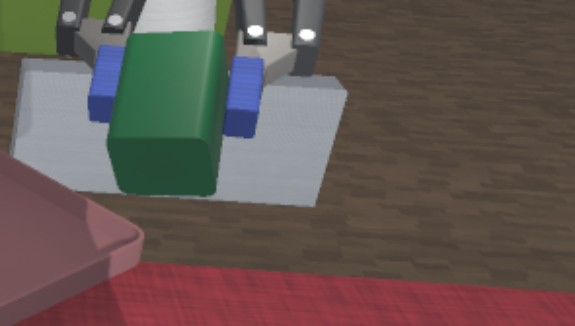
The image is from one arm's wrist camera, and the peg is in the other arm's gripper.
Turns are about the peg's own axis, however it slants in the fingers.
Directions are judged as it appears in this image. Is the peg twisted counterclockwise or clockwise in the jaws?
counterclockwise
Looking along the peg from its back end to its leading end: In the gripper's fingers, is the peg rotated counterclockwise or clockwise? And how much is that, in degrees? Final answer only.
clockwise, 10.1 degrees
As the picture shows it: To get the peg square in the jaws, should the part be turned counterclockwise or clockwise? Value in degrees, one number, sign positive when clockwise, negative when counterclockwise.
10.1
